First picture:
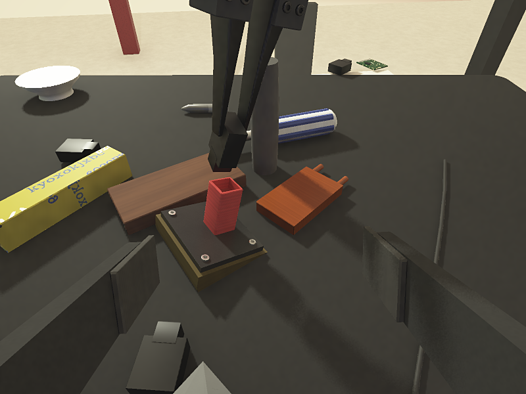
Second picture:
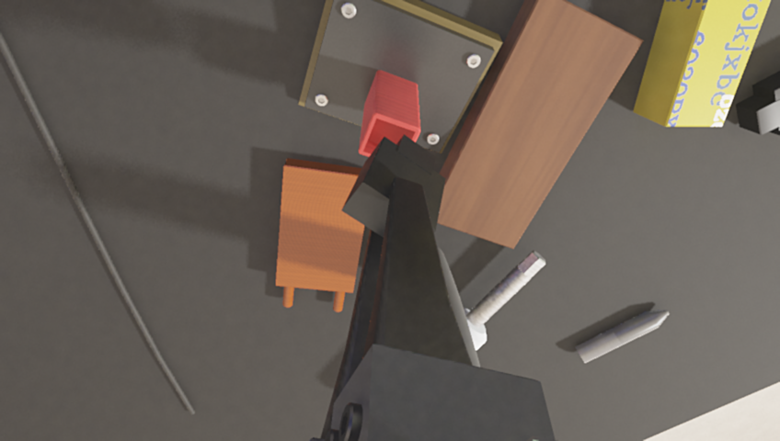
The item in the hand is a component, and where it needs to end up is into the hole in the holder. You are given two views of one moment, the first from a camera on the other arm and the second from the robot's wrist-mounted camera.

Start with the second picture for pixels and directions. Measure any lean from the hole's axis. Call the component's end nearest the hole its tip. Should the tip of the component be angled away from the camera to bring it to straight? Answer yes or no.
no
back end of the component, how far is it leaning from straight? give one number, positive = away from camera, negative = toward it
-4°
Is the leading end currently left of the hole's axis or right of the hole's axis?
right
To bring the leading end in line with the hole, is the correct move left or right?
left
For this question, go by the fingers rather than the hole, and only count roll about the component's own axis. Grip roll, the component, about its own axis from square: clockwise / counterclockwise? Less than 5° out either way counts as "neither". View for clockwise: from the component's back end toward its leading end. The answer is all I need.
clockwise
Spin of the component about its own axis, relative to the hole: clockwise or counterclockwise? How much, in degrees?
clockwise, 12°
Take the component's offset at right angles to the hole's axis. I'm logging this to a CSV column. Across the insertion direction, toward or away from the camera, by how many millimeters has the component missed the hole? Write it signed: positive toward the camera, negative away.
1.3
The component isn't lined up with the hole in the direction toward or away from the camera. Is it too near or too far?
Too near
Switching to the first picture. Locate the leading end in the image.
(219, 165)
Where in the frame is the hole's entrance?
(226, 184)
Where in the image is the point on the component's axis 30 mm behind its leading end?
(232, 123)
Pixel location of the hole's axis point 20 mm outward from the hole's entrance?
(231, 156)
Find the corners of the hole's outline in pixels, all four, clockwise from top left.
(211, 181), (229, 177), (240, 188), (222, 192)
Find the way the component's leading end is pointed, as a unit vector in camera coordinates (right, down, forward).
[-0.32, 0.70, 0.63]
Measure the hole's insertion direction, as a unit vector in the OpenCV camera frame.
[-0.21, 0.82, 0.53]
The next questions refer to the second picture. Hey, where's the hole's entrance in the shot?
(388, 141)
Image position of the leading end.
(409, 157)
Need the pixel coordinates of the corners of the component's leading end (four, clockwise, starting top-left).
(404, 134), (434, 155), (413, 179), (384, 159)
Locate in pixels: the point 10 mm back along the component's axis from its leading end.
(403, 175)
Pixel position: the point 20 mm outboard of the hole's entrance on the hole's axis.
(387, 179)
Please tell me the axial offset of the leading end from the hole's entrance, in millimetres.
10.9 mm
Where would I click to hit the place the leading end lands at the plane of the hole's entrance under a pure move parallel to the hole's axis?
(408, 138)
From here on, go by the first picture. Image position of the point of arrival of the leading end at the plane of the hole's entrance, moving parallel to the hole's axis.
(216, 181)
